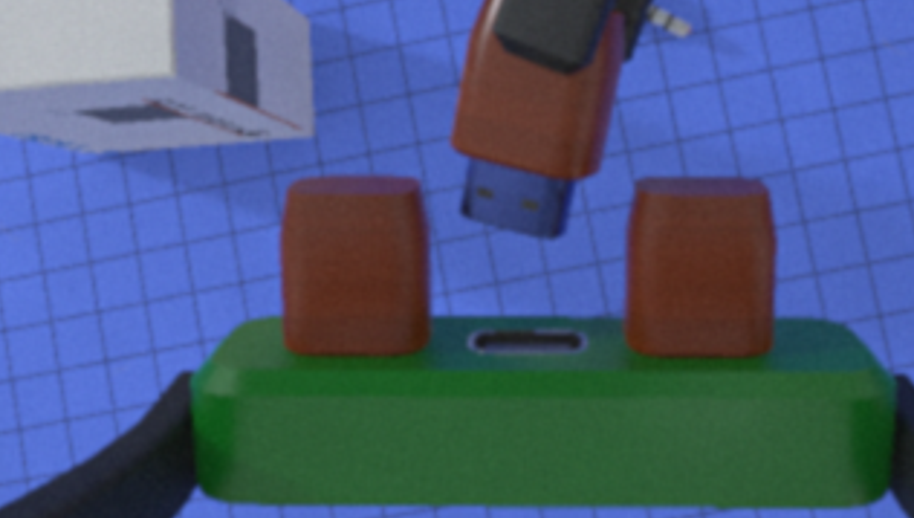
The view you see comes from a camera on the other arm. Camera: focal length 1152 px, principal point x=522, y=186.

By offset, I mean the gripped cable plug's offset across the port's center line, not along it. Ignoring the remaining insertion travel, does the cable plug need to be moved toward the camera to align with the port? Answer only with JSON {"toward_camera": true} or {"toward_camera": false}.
{"toward_camera": true}

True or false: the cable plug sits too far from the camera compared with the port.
True

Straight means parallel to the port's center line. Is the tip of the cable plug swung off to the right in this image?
No.

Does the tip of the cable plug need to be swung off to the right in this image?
Yes.

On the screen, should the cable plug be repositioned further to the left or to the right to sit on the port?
It should be repositioned further to the right.

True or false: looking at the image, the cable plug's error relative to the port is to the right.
False

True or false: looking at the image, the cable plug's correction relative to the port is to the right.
True
